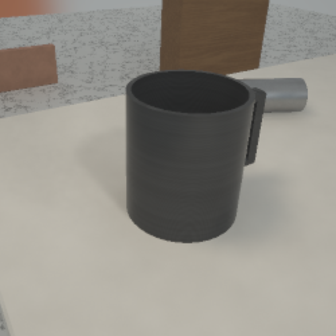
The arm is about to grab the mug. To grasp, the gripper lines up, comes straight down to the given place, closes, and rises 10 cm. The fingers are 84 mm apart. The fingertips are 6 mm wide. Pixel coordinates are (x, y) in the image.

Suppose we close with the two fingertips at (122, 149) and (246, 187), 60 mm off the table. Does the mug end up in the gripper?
No.
